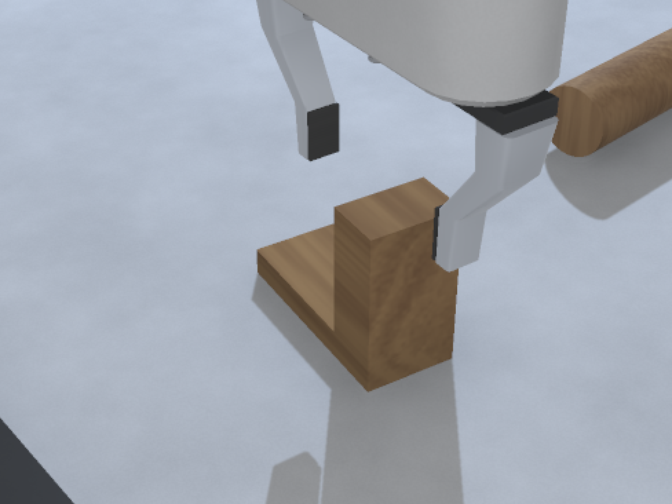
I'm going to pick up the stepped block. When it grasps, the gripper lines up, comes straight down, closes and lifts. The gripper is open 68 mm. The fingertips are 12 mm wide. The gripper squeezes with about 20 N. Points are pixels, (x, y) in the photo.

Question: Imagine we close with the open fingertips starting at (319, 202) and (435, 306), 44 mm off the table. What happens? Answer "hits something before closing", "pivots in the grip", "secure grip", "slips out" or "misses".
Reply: secure grip
